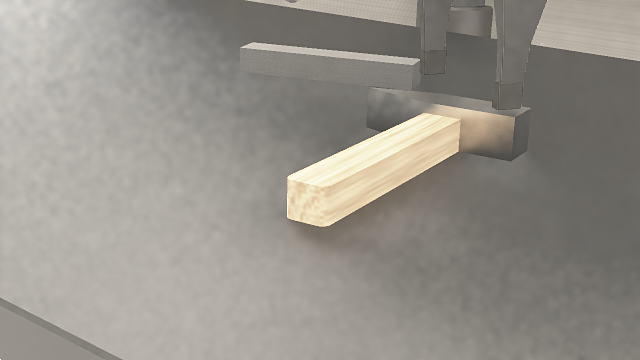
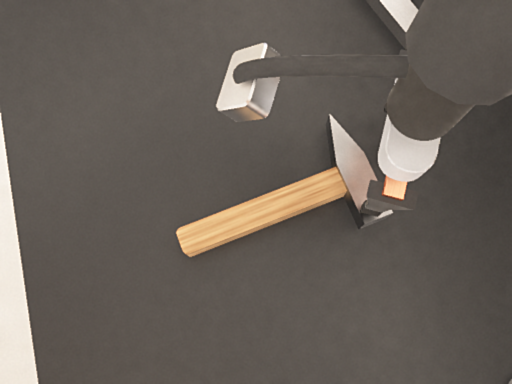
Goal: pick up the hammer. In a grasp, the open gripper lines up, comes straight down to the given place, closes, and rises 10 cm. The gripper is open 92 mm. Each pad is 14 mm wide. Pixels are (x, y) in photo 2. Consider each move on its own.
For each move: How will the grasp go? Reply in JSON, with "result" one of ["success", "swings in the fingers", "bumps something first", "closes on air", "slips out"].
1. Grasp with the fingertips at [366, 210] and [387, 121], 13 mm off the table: {"result": "bumps something first"}
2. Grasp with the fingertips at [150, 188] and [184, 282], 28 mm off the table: {"result": "closes on air"}
